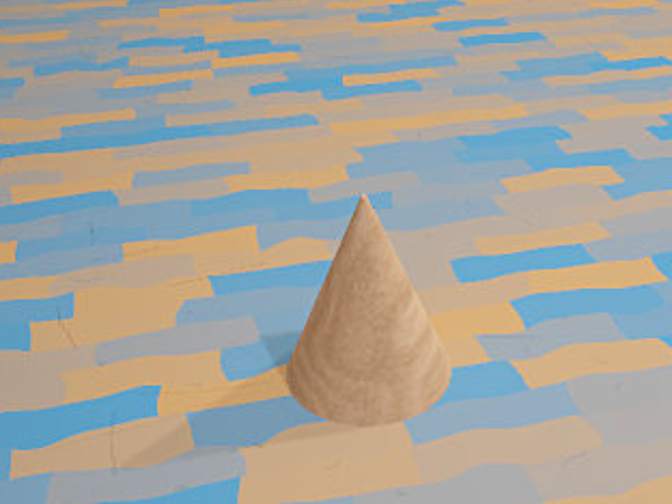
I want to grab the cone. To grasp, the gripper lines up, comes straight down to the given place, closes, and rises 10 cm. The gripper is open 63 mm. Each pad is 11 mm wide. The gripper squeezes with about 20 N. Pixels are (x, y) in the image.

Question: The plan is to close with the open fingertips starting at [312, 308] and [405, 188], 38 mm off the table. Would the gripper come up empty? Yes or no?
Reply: No
